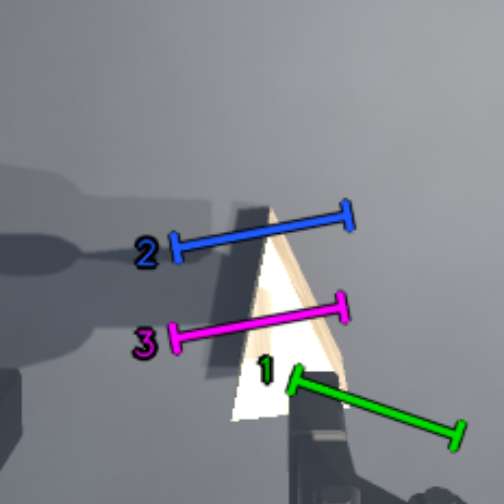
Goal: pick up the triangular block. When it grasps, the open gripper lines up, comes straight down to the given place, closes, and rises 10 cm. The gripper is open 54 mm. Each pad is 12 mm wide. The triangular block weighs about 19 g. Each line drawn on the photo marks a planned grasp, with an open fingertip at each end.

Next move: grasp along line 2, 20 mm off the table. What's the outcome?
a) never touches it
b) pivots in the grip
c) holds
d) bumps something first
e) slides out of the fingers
c
